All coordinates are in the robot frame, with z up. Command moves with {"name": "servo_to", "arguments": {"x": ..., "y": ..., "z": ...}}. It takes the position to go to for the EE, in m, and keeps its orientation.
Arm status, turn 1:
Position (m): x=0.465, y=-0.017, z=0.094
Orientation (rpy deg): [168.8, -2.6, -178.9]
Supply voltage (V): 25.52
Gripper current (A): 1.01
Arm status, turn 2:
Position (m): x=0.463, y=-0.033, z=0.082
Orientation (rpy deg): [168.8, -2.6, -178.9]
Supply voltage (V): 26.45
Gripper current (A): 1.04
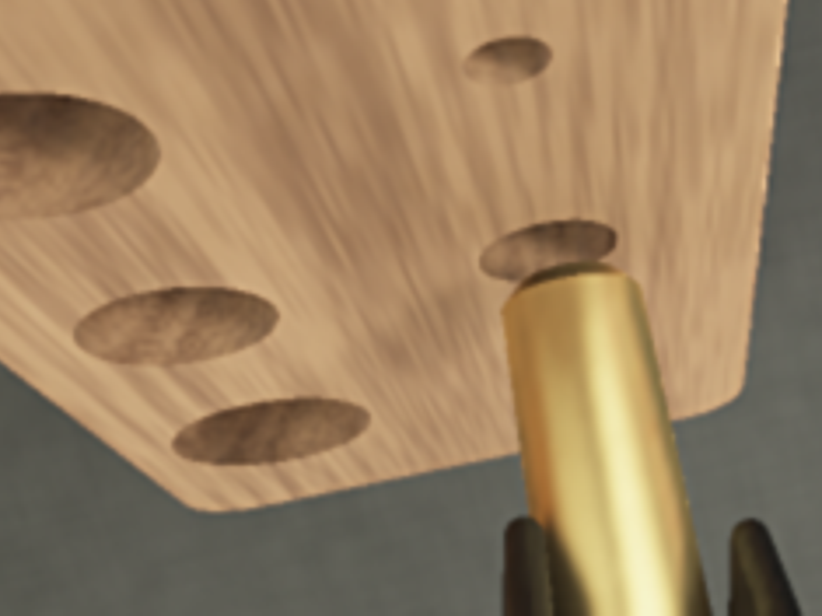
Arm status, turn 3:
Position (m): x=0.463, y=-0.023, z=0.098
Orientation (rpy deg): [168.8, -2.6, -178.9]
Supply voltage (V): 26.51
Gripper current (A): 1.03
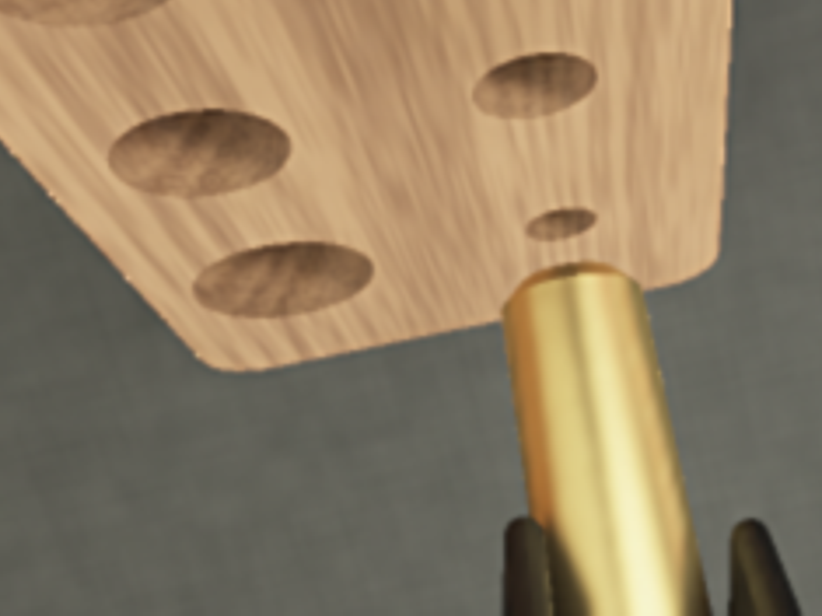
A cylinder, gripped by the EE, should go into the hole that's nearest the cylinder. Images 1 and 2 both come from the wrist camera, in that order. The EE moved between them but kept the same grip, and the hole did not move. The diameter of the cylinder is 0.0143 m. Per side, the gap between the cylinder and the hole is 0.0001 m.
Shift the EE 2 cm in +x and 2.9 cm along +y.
{"name": "servo_to", "arguments": {"x": 0.483, "y": 0.006, "z": 0.098}}
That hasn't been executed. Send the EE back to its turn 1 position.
{"name": "servo_to", "arguments": {"x": 0.465, "y": -0.017, "z": 0.094}}
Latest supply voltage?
26.51 V
